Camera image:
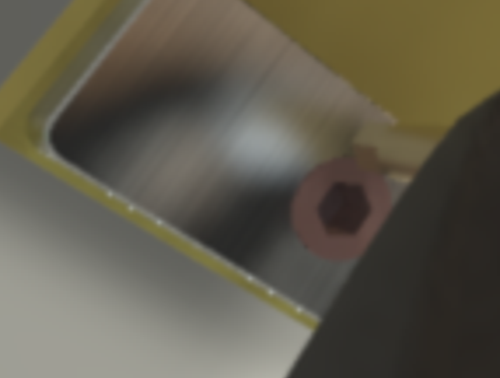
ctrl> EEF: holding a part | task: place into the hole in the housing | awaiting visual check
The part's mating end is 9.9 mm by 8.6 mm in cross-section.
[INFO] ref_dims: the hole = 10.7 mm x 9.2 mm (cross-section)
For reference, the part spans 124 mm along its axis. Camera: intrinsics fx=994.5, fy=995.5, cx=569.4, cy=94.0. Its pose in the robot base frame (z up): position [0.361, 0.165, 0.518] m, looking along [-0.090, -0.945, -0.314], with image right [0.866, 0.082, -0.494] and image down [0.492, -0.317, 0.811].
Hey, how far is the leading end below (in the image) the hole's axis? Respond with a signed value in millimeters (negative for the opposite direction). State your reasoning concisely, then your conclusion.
Leading end at [374, 146], hole at [344, 209]
Gap along the axis ≈ 0.4 mm
Pushed straight in, it lands at [373, 146]
Its miss has a component of 68.2 px toward the top of the picture
Scale that way ≈ 5.76 px/mm
Offset = 68.2 / 5.76 = 11.8 mm
Final answer: -11.8
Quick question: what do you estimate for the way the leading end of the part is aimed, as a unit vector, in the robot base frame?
[-0.63, -0.77, 0.05]
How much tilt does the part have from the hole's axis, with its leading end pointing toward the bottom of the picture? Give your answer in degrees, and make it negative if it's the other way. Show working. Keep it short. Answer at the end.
Leading end at [374, 146]
10 mm back along its center line: [402, 151]
If it were straight, that would be at [400, 153]
The difference has a component of 2.5 px toward the top of the picture
At about 5.96 px/mm, that's 2.5 / 5.96 = 0.4 mm
Its back end leans asin(0.4 / 10) = 2° that way, so its leading end points toward the bottom of the picture
Final answer: 2
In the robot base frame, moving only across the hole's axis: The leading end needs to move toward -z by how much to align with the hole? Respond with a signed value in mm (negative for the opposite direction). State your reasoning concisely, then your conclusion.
Move toward the bottom of the picture ≈ 11.8 mm, along [0.24, -0.19, 0.95]
Move away from the viewer ≈ -1.6 mm, along [0.74, -0.60, -0.31]
z: 11.8 × 0.95 + -1.6 × -0.31 = 11.7 mm
Final answer: -11.7
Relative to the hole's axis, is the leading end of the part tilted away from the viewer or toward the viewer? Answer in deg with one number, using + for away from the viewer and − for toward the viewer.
-1
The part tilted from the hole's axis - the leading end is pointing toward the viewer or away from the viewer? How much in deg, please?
1° toward
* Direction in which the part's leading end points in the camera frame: [-0.63, -0.03, 0.77]
